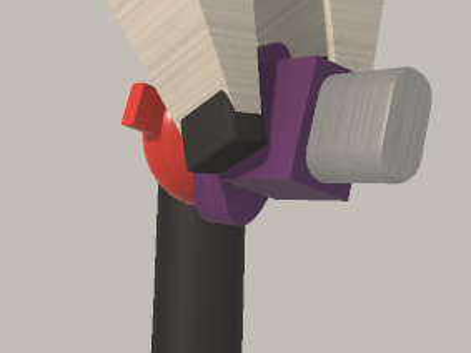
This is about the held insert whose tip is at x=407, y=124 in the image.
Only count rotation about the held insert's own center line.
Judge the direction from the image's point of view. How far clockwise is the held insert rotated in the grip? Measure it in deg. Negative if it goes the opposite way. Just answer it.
13
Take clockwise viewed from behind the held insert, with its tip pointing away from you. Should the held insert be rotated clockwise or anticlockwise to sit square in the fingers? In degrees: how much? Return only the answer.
13° clockwise
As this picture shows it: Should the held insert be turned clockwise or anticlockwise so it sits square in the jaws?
anticlockwise
